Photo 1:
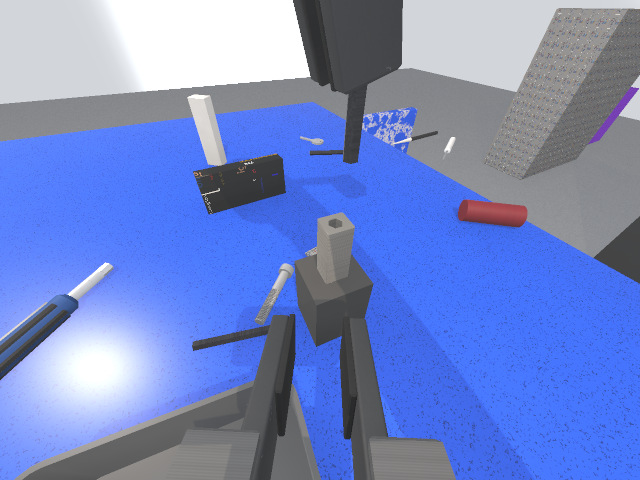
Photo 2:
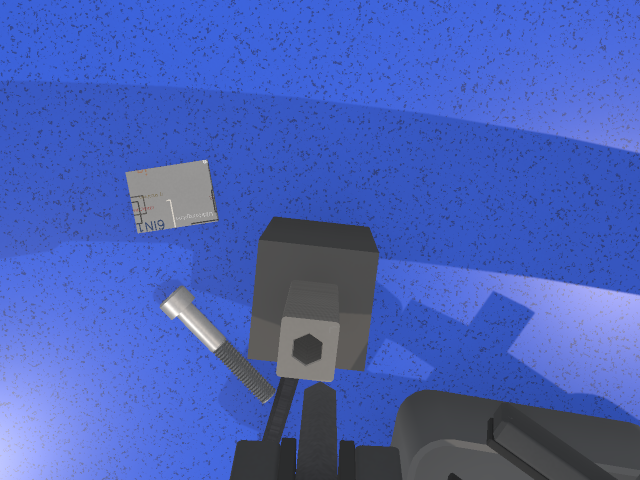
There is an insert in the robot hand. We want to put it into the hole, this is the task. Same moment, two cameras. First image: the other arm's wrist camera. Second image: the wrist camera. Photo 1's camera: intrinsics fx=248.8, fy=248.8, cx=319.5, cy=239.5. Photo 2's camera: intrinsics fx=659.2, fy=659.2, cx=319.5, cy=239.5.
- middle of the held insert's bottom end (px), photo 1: (350, 160)
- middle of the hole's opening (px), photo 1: (335, 223)
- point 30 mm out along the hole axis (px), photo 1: (339, 171)
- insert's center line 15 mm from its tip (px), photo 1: (353, 123)
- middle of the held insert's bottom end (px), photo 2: (319, 398)
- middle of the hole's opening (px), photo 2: (307, 349)
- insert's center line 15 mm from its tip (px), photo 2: (318, 433)
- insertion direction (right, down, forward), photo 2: [0.02, -0.17, 0.99]
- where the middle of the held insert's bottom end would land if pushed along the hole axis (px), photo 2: (322, 340)
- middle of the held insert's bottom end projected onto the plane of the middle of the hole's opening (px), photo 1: (343, 225)
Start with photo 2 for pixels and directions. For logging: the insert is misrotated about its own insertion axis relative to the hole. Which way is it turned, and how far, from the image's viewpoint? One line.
counterclockwise 4 degrees
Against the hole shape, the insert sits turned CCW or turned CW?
CCW
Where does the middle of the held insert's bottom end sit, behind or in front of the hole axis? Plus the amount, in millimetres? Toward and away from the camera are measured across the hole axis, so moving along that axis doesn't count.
in front, 3 mm
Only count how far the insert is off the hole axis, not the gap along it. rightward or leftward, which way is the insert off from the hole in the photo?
rightward
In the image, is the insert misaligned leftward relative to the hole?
No
